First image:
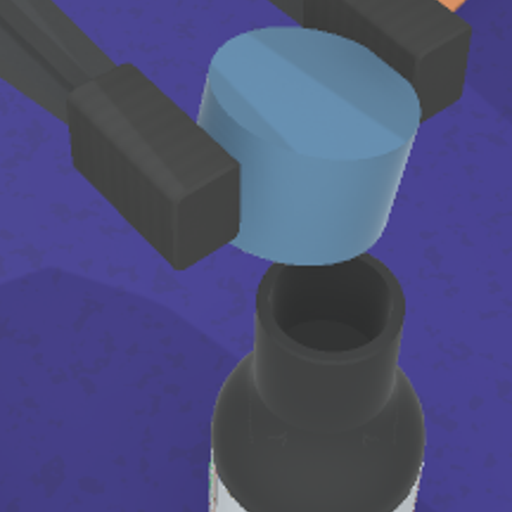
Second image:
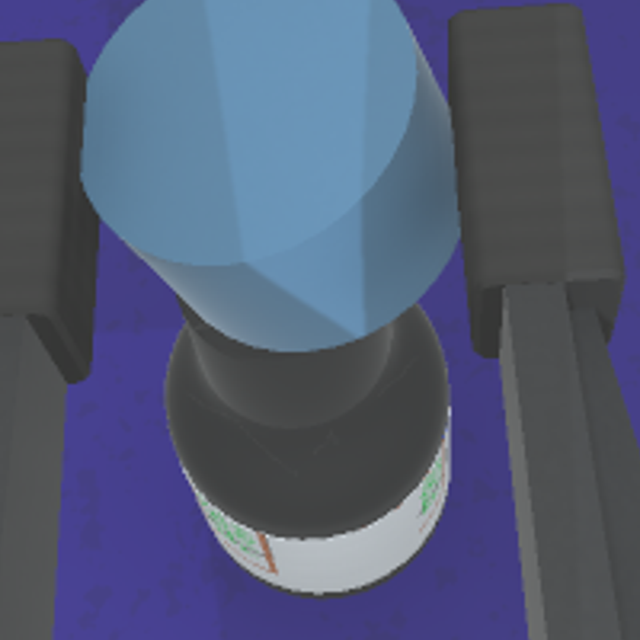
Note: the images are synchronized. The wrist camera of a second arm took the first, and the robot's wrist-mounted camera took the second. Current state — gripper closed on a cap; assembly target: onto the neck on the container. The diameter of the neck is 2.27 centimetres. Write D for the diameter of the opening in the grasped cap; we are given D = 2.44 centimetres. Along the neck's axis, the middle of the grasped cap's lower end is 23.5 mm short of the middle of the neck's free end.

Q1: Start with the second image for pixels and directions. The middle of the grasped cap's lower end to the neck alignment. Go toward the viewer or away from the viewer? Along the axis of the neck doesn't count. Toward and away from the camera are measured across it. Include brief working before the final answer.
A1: The second image: lower end at [314, 198], neck at [278, 262]
The first image: lower end at [286, 195], neck at [330, 300]
Let g be the gap along the axis, d the offset away from the second image's camera, and s the offset to the right in the second image
s ≈ 4.6 mm
In the second image it looks 4.9 mm out along the axis: 0.45 g + 0.89 d - 0.03 s = 4.9
In the first image it looks 14.0 mm out along the axis: 0.6 g - 0.47 d - 0.65 s = 14.0
Solving: g = 23.5 mm, d = -6.2 mm
Final answer: Away
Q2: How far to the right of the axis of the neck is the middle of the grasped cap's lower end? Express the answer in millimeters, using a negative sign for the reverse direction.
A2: 4.6
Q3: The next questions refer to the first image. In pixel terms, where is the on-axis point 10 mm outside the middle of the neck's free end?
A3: [334, 259]
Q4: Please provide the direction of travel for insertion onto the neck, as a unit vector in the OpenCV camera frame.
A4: [-0.04, 0.70, 0.71]
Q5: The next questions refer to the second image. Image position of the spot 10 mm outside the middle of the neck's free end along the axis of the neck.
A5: [268, 218]
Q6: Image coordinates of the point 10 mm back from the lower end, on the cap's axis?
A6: [277, 147]
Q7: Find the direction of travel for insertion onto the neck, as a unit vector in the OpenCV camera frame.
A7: [0.07, 0.57, 0.82]
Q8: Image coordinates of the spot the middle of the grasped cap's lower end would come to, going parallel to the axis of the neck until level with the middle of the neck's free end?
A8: [331, 306]
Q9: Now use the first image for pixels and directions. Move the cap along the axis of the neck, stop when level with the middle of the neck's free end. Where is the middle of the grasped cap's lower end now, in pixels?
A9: [280, 296]
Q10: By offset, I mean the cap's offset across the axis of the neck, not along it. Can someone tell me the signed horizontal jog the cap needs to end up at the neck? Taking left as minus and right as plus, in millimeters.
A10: +7.7 mm
